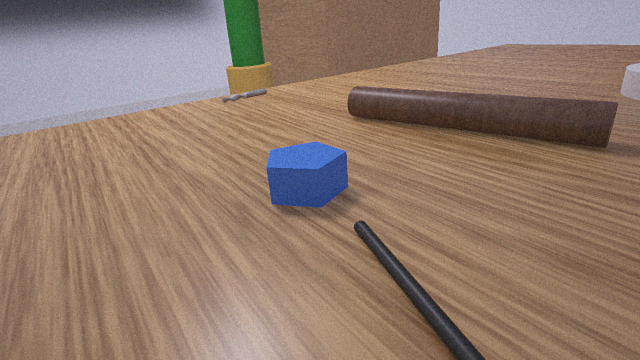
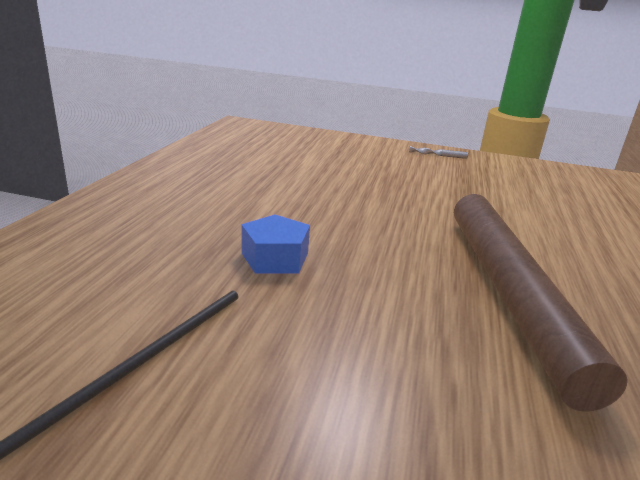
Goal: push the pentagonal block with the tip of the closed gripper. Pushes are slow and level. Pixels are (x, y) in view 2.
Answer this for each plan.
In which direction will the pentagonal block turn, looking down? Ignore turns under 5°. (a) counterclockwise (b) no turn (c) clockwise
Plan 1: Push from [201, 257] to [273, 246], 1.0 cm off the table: b
